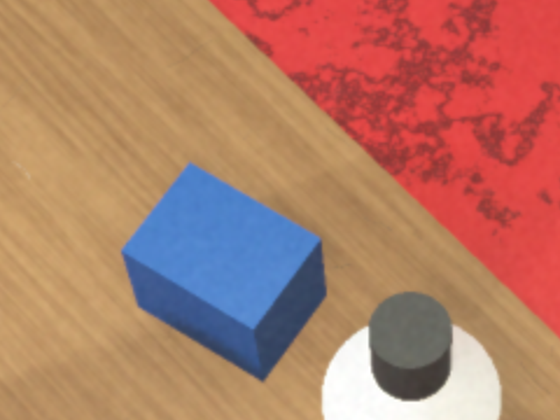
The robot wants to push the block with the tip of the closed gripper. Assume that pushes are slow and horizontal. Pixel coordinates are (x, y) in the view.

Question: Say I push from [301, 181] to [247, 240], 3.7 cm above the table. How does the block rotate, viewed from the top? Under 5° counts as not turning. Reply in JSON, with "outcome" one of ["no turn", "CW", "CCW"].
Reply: {"outcome": "no turn"}
